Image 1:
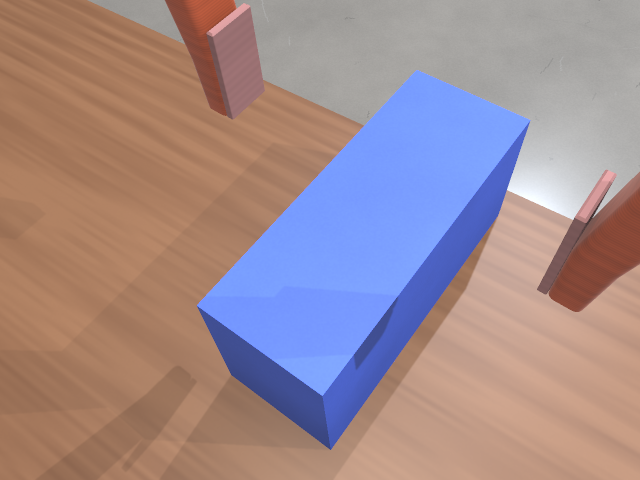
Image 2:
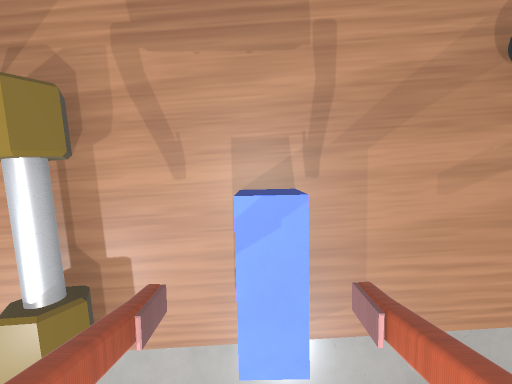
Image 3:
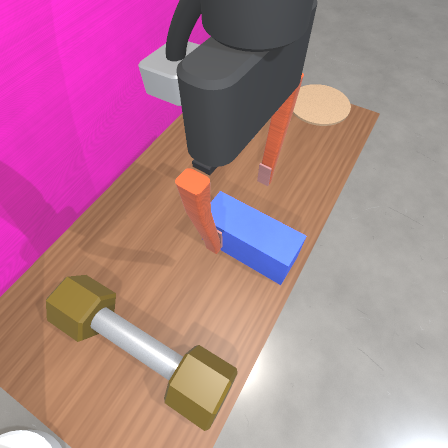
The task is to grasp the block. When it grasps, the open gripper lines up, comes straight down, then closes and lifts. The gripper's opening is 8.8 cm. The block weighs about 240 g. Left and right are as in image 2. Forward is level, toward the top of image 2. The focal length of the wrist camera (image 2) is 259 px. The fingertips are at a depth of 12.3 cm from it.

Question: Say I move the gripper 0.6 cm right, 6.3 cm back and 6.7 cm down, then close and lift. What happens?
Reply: It's held firmly, and lifts cleanly.

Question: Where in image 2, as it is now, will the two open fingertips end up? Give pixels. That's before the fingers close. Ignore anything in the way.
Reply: [208, 335] and [325, 334]
